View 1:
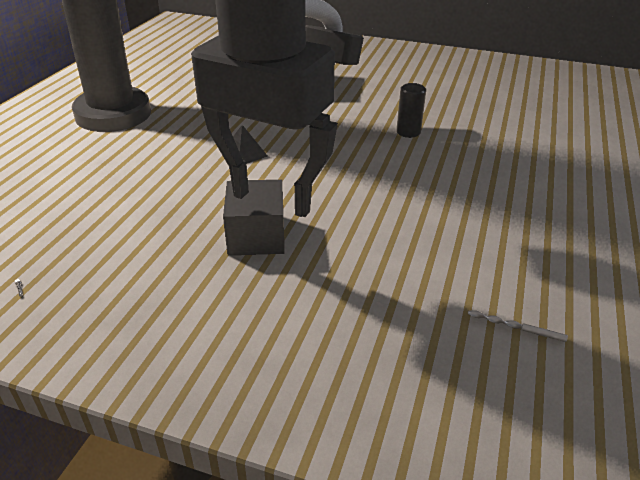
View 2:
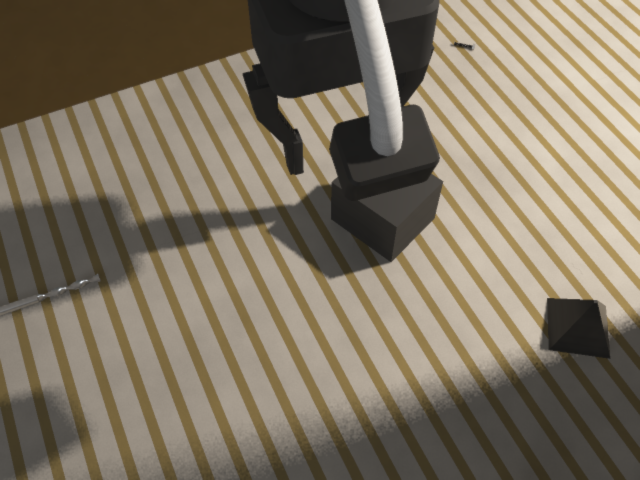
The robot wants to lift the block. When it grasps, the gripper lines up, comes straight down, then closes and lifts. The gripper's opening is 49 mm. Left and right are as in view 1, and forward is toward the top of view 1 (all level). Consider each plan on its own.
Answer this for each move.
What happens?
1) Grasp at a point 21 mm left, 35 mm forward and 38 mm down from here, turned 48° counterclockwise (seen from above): A finger hits the block on the way in.
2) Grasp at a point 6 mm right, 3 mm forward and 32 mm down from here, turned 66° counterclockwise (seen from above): A finger catches its edge, and pushes it aside.
